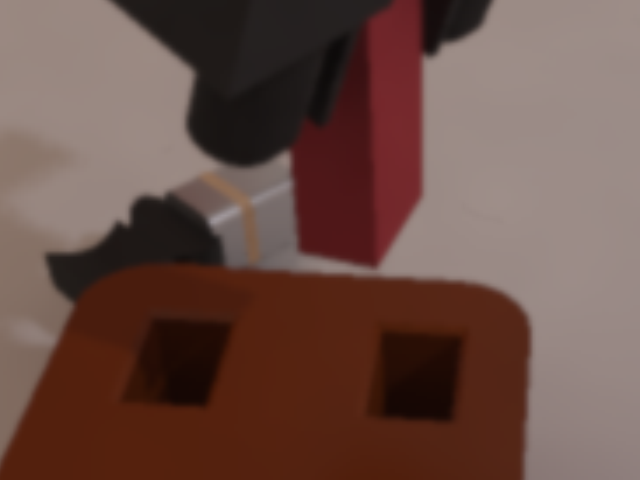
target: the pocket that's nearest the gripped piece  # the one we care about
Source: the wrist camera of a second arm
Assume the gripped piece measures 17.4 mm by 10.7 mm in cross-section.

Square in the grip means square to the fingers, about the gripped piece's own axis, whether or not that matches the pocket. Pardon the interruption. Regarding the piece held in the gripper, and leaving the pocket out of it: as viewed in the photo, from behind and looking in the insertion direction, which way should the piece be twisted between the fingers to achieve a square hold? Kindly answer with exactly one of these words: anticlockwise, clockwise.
clockwise
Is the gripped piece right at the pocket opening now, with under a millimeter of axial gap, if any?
No
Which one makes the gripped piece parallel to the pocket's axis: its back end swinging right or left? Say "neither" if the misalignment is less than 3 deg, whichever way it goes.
neither
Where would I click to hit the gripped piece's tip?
[362, 226]
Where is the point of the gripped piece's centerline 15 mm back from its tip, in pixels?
[357, 123]
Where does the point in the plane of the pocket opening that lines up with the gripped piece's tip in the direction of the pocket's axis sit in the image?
[370, 374]
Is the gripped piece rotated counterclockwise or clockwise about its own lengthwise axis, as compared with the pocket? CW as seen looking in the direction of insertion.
Clockwise
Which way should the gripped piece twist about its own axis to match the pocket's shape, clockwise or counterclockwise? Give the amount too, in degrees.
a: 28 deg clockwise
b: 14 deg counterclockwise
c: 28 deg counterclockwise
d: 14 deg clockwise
b
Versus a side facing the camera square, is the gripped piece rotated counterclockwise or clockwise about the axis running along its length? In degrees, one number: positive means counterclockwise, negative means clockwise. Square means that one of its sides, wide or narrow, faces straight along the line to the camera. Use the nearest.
-23
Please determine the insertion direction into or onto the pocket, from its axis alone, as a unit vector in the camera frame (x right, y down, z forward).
[-0.02, 0.71, 0.71]
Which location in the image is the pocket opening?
[414, 369]
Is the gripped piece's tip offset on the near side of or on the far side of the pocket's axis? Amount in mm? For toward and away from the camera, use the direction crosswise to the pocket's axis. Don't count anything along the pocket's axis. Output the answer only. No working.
Near side, 0.7 mm
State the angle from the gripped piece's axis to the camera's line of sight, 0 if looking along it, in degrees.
56 deg
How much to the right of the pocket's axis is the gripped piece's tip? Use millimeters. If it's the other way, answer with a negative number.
-6.5
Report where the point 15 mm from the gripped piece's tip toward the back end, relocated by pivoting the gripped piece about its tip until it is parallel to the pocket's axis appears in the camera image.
[356, 123]
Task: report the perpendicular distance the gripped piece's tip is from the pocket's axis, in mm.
6.5 mm
